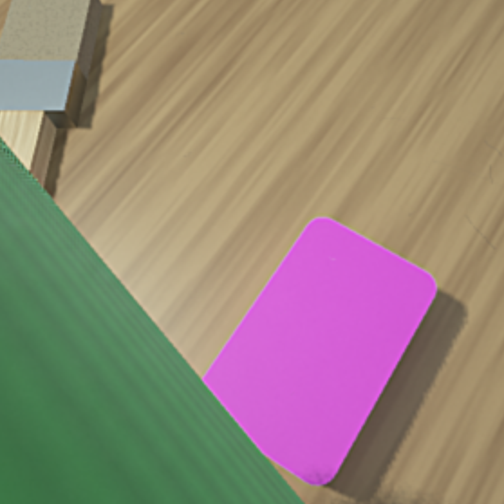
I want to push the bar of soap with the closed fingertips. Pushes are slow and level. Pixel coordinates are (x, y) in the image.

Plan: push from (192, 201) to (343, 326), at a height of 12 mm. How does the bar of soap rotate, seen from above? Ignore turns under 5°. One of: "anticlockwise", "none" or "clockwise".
clockwise
